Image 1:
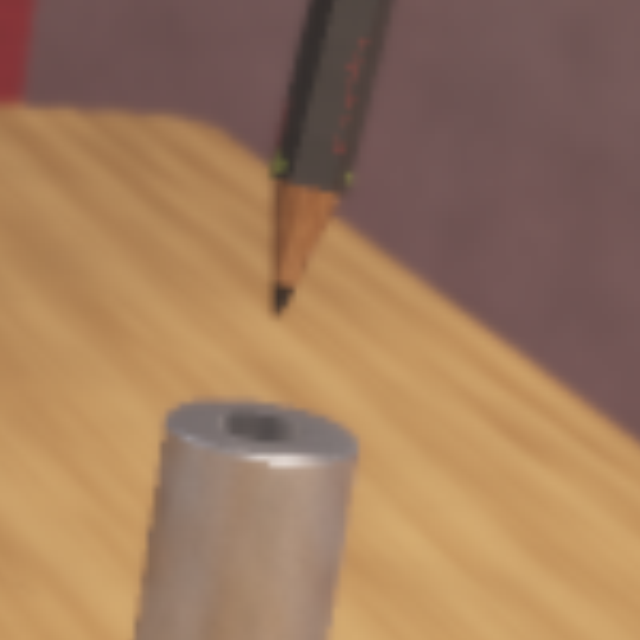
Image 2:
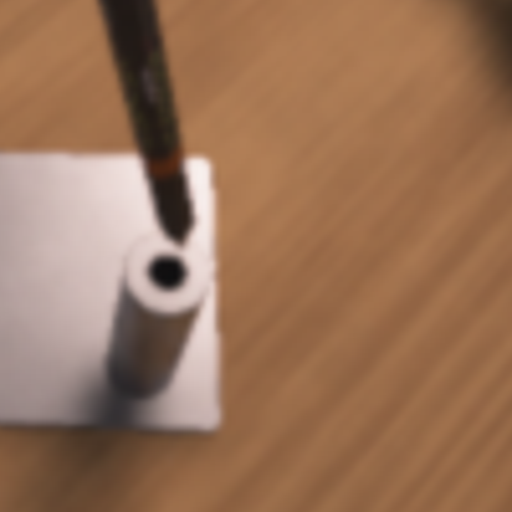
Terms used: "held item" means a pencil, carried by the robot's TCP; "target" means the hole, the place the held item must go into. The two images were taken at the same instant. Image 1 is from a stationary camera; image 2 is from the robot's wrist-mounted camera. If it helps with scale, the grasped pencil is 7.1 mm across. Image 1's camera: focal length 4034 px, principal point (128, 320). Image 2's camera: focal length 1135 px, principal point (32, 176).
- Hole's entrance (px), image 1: (262, 428)
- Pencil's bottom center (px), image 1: (276, 316)
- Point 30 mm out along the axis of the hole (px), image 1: (313, 93)
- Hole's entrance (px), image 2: (167, 271)
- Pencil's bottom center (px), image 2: (182, 248)
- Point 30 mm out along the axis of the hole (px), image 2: (186, 207)
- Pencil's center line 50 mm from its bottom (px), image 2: (153, 118)
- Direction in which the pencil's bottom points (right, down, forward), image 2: [0.20, 0.44, 0.88]
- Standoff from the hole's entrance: 10.6 mm
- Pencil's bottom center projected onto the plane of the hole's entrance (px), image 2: (176, 269)
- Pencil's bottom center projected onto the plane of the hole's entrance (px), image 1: (258, 433)
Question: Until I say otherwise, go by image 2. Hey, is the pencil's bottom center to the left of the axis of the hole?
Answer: No
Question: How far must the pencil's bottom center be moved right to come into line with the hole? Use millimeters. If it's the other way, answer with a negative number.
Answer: -1.5
